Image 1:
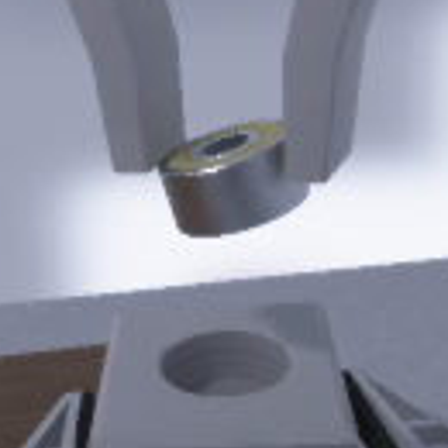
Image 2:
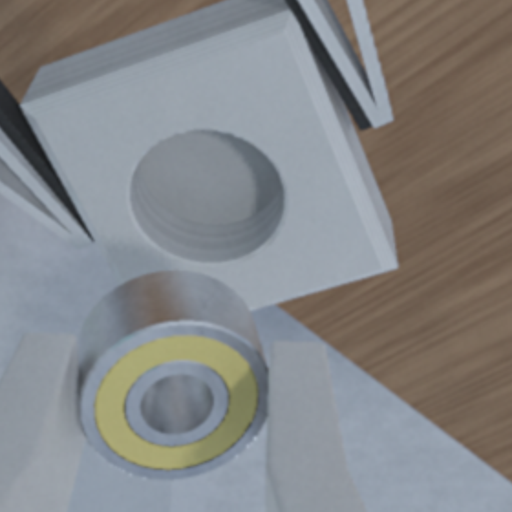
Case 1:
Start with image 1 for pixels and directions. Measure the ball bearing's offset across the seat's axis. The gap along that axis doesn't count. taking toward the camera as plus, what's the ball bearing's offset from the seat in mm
-4 mm

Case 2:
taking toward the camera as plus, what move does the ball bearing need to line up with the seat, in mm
+4 mm

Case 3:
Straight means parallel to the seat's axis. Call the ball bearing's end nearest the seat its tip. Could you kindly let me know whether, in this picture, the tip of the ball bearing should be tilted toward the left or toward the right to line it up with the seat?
The tip should be tilted toward the left.

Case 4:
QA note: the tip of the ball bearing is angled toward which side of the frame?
Right

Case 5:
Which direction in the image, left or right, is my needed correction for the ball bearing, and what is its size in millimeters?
Left, 5 mm

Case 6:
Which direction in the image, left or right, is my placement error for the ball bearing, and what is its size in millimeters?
Right, 5 mm

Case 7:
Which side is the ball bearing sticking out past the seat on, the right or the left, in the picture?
right
